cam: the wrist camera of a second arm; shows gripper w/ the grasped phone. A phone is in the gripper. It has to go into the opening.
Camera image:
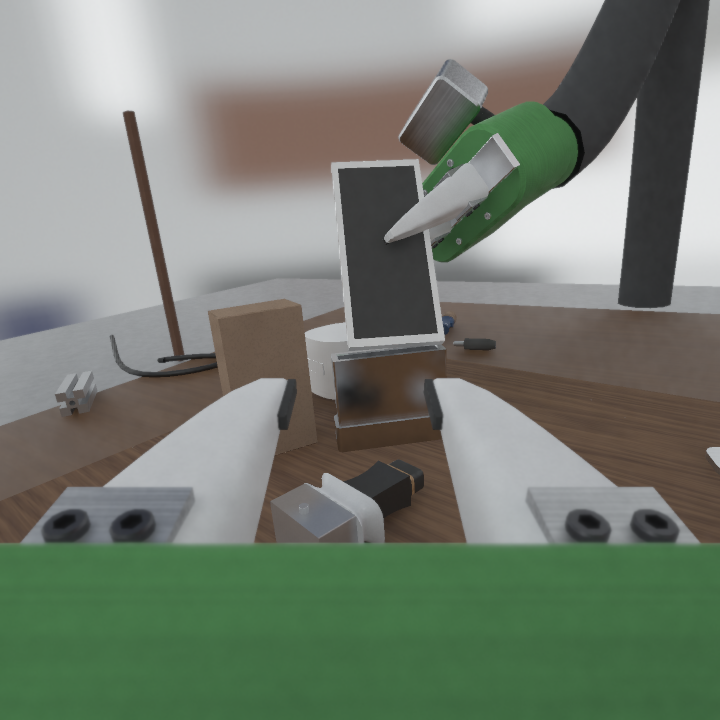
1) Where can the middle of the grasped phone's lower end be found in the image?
x=396, y=346
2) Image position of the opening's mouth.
x=387, y=351
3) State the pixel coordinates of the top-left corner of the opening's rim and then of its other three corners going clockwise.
x=337, y=354, x=434, y=344, x=438, y=348, x=338, y=359
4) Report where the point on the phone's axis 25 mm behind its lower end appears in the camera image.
x=391, y=307
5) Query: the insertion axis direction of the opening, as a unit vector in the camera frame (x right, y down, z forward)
[0.08, 0.94, 0.32]
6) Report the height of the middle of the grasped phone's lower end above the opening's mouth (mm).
2.9 mm
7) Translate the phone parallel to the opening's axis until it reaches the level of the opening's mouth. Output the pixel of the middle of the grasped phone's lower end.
x=396, y=350
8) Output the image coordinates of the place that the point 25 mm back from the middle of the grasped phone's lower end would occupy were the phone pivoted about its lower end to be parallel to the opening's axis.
x=394, y=305
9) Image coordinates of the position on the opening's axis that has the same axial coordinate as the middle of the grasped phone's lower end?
x=387, y=346
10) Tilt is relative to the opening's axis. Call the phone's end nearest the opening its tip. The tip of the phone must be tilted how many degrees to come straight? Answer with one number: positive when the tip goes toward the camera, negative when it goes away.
-33°
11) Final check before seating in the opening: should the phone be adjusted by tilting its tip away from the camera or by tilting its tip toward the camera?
It should be adjusted by tilting its tip 33° away from the camera.
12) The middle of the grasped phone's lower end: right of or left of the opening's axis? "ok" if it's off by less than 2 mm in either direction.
Right
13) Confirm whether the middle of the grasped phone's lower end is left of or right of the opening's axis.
Right
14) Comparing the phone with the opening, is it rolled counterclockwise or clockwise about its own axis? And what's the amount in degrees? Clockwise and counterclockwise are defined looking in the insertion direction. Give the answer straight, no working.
Clockwise, 1°
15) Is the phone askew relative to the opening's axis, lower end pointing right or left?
Right
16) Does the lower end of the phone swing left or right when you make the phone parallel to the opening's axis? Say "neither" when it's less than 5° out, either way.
neither
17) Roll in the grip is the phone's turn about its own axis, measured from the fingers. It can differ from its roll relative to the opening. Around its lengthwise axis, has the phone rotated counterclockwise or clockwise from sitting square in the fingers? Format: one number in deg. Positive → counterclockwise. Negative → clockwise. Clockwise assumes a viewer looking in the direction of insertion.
-19
